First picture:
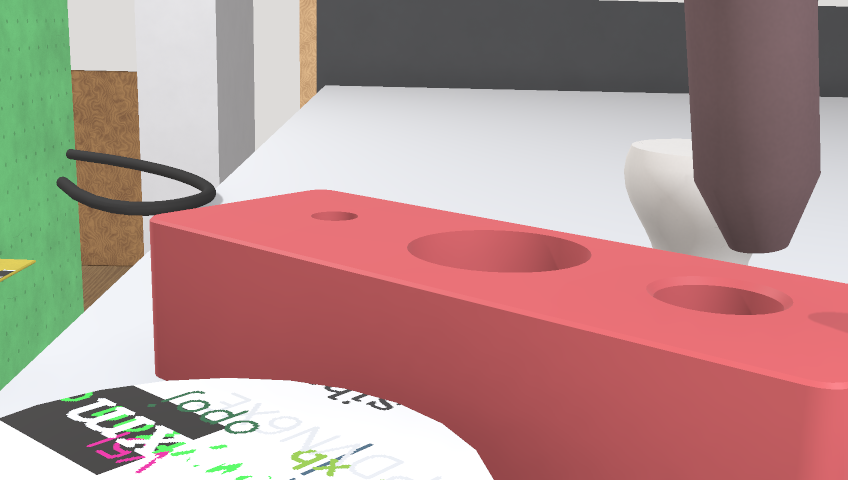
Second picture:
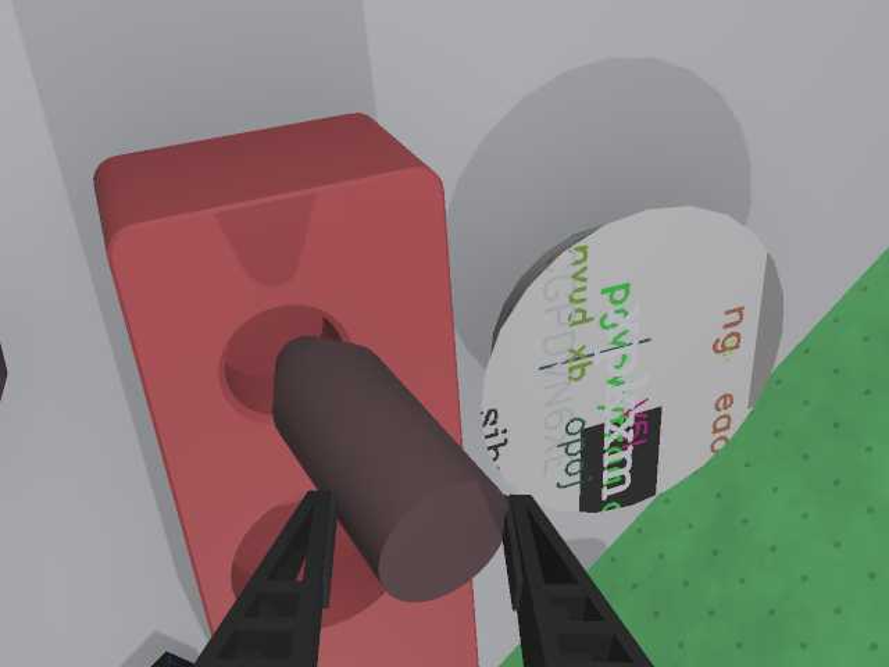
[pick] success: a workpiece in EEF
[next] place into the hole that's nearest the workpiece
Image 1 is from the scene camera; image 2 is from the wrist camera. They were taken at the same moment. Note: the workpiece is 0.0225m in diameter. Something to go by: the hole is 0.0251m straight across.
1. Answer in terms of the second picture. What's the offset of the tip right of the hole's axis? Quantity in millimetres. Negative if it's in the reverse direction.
3.1
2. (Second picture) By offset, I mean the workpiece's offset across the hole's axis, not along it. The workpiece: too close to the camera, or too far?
Too close
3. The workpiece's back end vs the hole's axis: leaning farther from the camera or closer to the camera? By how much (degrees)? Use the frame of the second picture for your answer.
Farther, 6°
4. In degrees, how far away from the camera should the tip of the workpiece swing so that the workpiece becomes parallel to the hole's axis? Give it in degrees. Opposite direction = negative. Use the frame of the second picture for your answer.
6
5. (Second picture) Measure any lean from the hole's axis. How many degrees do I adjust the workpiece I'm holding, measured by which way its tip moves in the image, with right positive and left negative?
7°
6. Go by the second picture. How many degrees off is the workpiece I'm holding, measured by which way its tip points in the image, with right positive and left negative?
-7°
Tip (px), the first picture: [758, 244]
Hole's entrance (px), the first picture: [718, 294]
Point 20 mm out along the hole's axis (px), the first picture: [727, 195]
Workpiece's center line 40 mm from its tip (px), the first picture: [750, 32]
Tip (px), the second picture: [302, 360]
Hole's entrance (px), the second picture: [287, 366]
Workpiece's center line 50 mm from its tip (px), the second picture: [429, 521]
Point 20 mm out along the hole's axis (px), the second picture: [312, 417]
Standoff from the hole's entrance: 11.6 mm
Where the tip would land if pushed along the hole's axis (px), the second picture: [288, 333]
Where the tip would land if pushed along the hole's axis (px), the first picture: [752, 303]
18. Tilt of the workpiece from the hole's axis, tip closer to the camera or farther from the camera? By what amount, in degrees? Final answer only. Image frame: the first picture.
Farther, 6°
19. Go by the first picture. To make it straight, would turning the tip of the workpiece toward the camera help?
Yes
